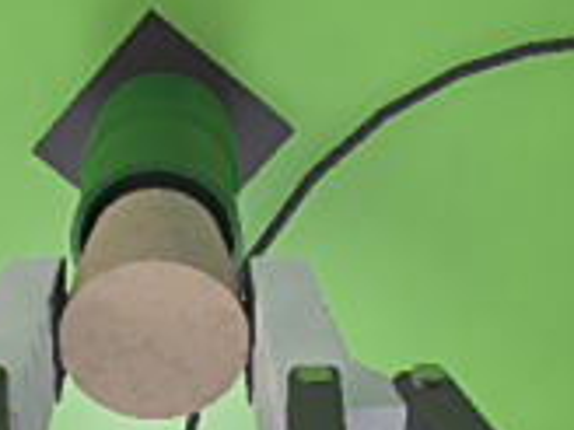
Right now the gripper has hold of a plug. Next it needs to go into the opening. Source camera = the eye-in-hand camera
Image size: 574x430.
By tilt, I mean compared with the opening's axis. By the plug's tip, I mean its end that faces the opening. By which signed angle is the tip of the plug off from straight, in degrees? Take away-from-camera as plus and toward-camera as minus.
-7°
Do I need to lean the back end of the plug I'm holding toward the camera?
Yes.
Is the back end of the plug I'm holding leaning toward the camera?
No.
